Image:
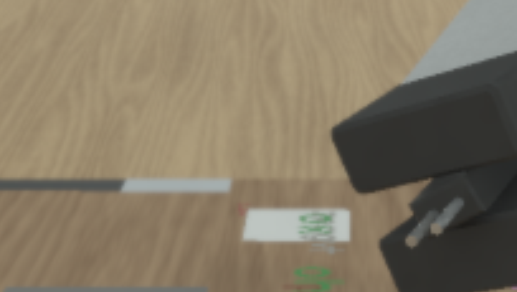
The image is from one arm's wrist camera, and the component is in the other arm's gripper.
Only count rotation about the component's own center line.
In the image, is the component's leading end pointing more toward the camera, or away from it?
Toward
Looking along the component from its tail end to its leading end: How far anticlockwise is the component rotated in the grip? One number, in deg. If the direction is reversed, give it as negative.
-9
